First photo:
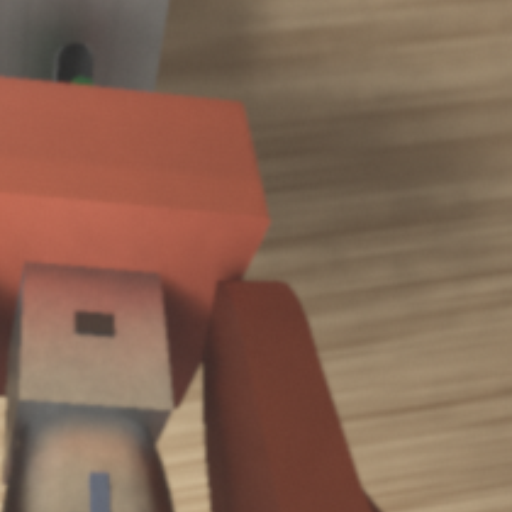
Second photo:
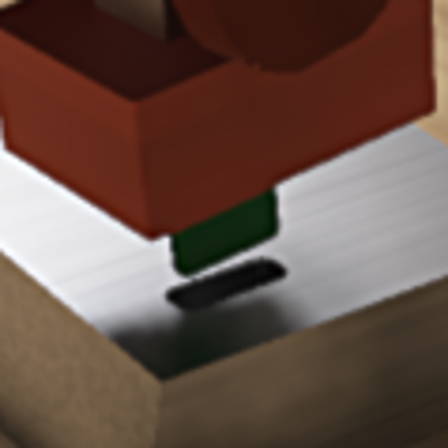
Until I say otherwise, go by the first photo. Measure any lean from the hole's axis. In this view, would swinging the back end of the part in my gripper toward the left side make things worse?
Yes

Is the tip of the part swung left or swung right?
It's swung right.

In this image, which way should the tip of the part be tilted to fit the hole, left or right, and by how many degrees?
Left, 11.4 degrees

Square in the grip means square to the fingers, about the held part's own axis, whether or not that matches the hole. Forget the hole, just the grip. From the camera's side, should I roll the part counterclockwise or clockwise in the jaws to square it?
counterclockwise

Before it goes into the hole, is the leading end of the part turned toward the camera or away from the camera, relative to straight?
toward

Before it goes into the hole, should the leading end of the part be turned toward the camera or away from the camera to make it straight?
away

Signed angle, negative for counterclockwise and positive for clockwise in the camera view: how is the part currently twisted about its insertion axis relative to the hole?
3.1°

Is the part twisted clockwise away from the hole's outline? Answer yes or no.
Yes
